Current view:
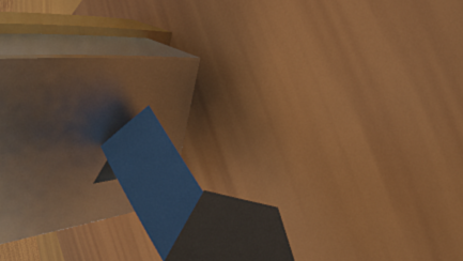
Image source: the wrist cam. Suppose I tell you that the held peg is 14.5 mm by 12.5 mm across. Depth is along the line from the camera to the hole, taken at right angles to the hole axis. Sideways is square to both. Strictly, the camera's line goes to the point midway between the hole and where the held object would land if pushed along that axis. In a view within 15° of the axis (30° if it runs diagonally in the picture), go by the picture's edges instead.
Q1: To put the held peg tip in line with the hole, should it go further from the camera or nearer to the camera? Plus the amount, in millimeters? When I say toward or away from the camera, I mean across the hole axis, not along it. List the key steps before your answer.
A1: Tip at (133, 131), hole at (122, 162)
Gap along the axis ≈ 2.0 mm
Pushed straight in, it lands at (129, 127)
Its miss has a component of 14.0 px nearer to the camera
Scale that way ≈ 3.24 px/mm
Offset = 14.0 / 3.24 = 4.3 mm
Answer: Further, 4.3 mm

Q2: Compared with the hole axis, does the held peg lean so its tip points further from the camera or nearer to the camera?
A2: Nearer

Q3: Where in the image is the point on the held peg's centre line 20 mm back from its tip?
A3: (176, 203)

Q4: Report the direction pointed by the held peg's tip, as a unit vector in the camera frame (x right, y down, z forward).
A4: [-0.54, -0.75, 0.37]

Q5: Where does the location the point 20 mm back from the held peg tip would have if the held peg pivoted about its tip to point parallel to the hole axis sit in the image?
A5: (191, 168)

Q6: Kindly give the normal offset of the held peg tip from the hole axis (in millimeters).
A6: 8.5 mm
